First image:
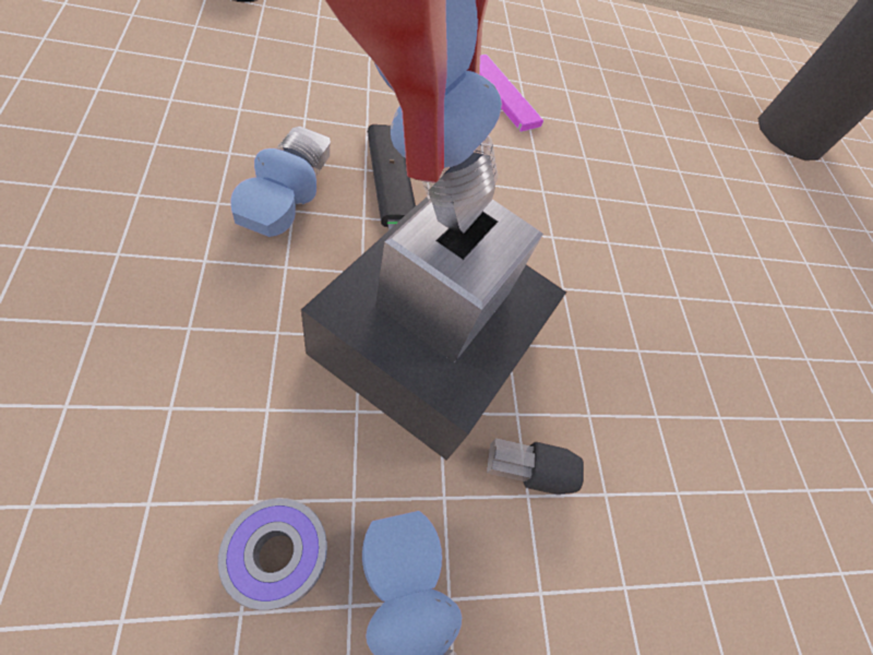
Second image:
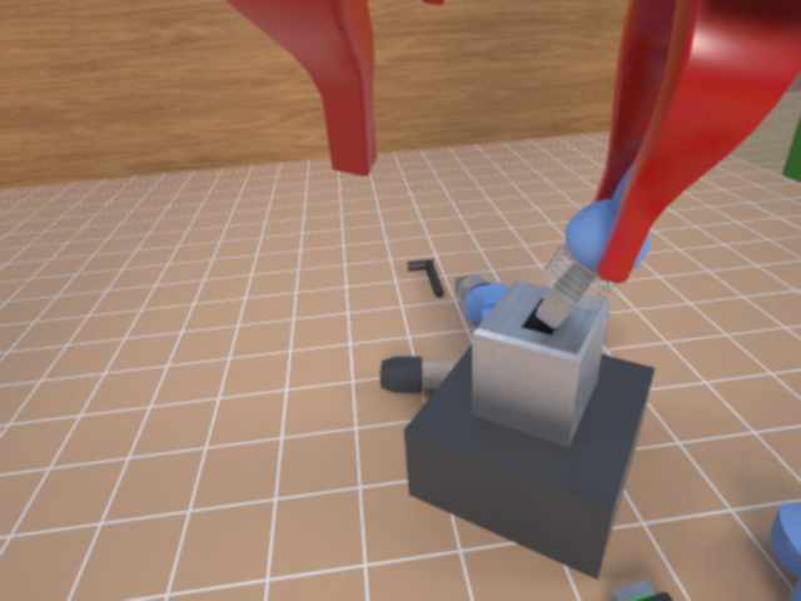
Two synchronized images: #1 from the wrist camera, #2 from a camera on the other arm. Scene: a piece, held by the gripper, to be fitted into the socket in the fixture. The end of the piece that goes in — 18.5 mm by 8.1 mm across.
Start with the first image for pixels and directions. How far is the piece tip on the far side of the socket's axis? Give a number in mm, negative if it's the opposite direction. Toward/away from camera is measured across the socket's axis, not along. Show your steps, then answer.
The first image: tip at (469, 213), socket at (468, 230)
The second image: tip at (552, 313), socket at (546, 315)
Let g be the gap along the axis, d the offset away from the first image's camera, and s the offset to the right in the first image
s ≈ -1.5 mm
In the first image it looks 4.8 mm out along the axis: 0.69 g + 0.72 d + 0.01 s = 4.8
In the second image it looks 0.8 mm out along the axis: 0.85 g - 0.53 d - 0.03 s = 0.8
Solving: g = 3.2 mm, d = 3.7 mm
=> 3.7

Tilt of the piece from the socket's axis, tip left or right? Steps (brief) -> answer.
Tip at (469, 213)
30 mm back along its center line: (445, 118)
If it were straight, that would be at (499, 126)
The difference has a component of 54.3 px left
At about 4.11 px/mm, that's 54.3 / 4.11 = 13.2 mm
Its back end leans asin(13.2 / 30) = 26° that way, so its tip points right
=> right

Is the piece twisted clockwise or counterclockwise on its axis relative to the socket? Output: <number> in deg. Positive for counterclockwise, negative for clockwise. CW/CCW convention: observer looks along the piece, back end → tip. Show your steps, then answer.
Across its tip, its midline runs from (460, 210) to (478, 216)
Matched to the socket, that would run from (460, 211) to (478, 216)
So it's rolled about 2° clockwise
=> -2

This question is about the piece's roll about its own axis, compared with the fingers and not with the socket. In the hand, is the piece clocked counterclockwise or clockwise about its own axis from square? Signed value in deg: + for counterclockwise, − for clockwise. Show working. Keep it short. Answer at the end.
Across its tip, its midline runs from (460, 210) to (478, 216)
Square in the fingers, that would run from (458, 213) to (479, 213)
So it's rolled about 20° clockwise
=> -20

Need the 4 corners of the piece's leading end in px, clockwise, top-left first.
(474, 195), (492, 200), (463, 232), (445, 227)

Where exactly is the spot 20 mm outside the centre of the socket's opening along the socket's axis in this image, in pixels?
(486, 179)

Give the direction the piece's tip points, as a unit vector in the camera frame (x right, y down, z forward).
[0.23, 0.57, 0.79]

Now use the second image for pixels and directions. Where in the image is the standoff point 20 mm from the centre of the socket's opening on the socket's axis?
(551, 260)

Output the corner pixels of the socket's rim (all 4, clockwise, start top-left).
(542, 298), (568, 304), (550, 334), (522, 327)

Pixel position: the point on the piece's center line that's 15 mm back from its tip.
(578, 277)

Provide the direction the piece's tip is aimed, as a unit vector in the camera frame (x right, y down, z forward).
[-0.37, 0.74, 0.55]

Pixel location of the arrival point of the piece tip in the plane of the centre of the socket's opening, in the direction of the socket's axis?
(551, 321)

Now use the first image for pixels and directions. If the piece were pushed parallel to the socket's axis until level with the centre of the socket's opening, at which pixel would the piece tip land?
(466, 220)
